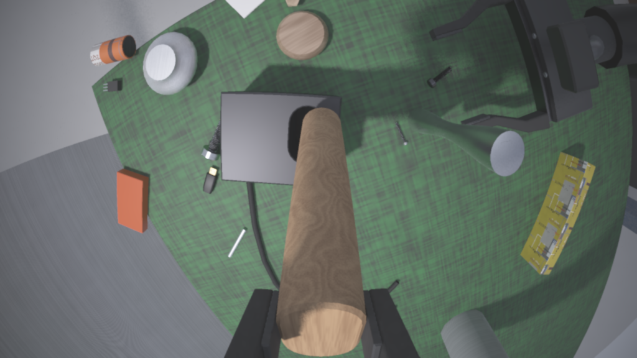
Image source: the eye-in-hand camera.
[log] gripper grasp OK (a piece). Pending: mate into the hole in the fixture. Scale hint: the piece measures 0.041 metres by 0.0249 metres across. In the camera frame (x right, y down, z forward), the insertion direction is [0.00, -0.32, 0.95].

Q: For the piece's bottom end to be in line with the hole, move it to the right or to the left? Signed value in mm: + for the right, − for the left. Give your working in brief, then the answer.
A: Tip at (321, 136), hole at (306, 135)
Gap along the axis ≈ 11.0 mm
Pushed straight in, it lands at (321, 133)
Its miss has a component of 14.7 px to the right
Scale that way ≈ 1.42 px/mm
Offset = 14.7 / 1.42 = 10.4 mm
So: -10.4
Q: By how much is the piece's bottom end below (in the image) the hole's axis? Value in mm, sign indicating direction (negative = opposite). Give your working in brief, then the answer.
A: Tip at (321, 136), hole at (306, 135)
Gap along the axis ≈ 11.0 mm
Pushed straight in, it lands at (321, 133)
Its miss has a component of 2.1 px toward the top of the picture
Scale that way ≈ 1.4 px/mm
Offset = 2.1 / 1.4 = 1.5 mm
So: -1.5
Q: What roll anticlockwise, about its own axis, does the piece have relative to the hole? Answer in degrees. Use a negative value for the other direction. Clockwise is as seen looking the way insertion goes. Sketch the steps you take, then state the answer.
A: Across its tip, its midline runs from (304, 136) to (338, 136)
Matched to the hole, that would run from (304, 134) to (338, 137)
So it's rolled about 4° anticlockwise
So: 4
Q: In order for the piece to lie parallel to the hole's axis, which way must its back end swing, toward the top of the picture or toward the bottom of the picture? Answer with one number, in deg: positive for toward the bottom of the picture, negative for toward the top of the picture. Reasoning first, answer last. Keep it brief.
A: Tip at (321, 136)
50 mm back along its center line: (321, 179)
If it were straight, that would be at (322, 153)
The difference has a component of 27.4 px toward the bottom of the picture
At about 1.94 px/mm, that's 27.4 / 1.94 = 14.1 mm
Its back end leans asin(14.1 / 50) = 16° that way, so its tip points toward the top of the picture
So: -16
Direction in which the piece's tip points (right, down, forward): [0.01, -0.57, 0.82]
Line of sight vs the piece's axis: 26 degrees
